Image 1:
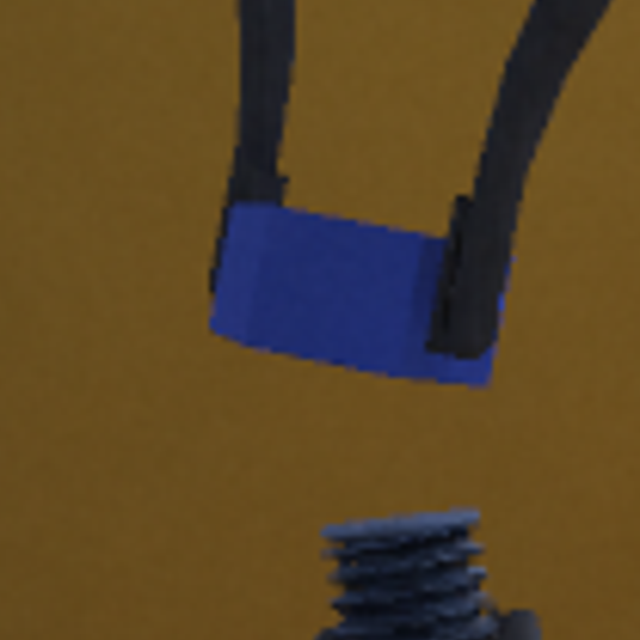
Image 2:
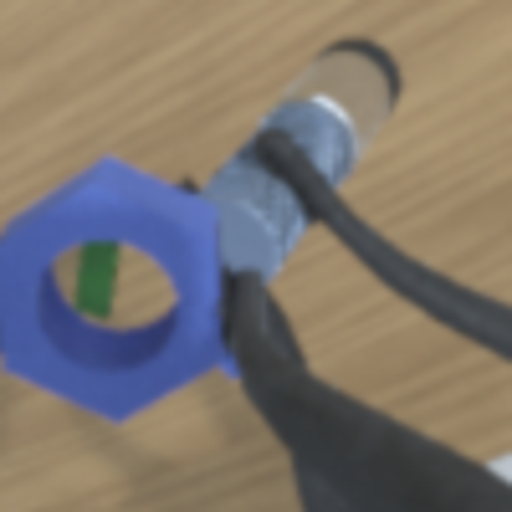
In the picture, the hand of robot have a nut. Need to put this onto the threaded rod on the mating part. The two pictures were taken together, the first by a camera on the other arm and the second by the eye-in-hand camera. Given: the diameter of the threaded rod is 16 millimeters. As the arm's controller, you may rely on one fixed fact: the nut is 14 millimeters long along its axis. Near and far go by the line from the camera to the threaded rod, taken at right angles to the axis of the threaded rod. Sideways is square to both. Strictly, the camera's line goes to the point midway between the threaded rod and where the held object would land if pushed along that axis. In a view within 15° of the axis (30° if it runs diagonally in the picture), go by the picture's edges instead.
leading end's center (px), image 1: (345, 359)
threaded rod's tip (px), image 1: (399, 518)
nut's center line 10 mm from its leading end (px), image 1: (363, 263)
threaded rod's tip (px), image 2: (223, 248)
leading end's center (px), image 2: (119, 269)
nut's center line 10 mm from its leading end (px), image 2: (109, 297)
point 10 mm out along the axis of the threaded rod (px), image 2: (198, 279)
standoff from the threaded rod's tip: 16.4 mm
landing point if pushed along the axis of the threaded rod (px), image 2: (167, 220)
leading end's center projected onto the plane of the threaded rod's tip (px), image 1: (364, 519)

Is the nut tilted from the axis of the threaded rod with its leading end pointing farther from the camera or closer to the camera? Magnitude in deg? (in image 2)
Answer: farther, 16°

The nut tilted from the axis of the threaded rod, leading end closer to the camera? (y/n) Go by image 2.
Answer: no

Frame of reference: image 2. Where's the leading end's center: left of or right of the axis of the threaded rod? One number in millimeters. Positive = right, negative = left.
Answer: -8.3

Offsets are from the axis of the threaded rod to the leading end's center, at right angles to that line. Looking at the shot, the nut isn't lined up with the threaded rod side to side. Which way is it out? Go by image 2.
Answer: Left

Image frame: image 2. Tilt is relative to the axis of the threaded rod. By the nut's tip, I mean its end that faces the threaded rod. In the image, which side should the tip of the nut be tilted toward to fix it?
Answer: Right

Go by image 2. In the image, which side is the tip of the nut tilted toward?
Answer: Left
